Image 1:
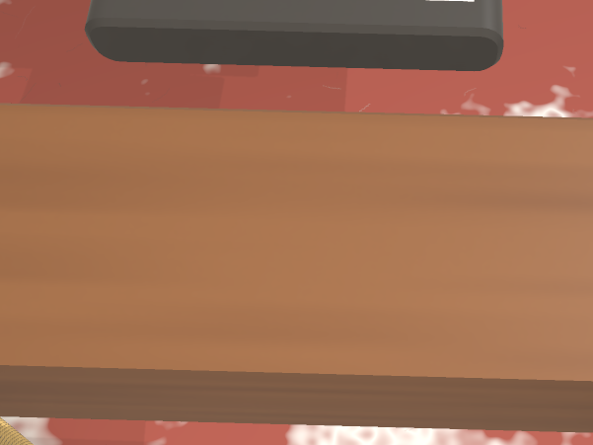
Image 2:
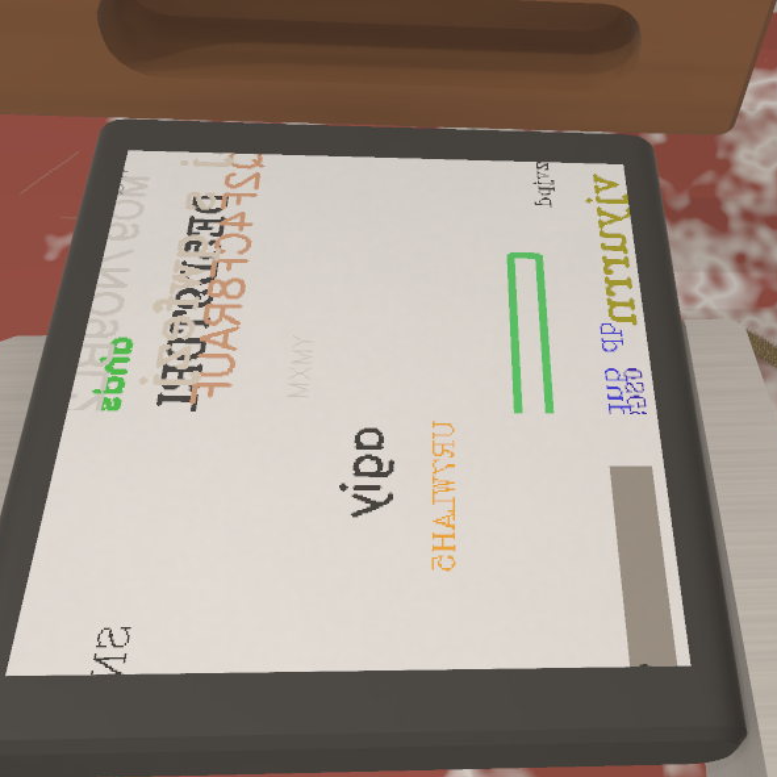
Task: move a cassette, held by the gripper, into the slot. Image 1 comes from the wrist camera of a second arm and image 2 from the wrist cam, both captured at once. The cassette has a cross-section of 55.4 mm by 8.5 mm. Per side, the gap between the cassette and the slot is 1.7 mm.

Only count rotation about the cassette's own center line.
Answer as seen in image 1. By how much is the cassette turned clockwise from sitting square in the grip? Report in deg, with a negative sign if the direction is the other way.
-4
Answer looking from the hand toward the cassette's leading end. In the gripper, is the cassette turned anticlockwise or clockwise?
clockwise
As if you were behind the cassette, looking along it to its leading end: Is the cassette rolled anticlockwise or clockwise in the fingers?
clockwise
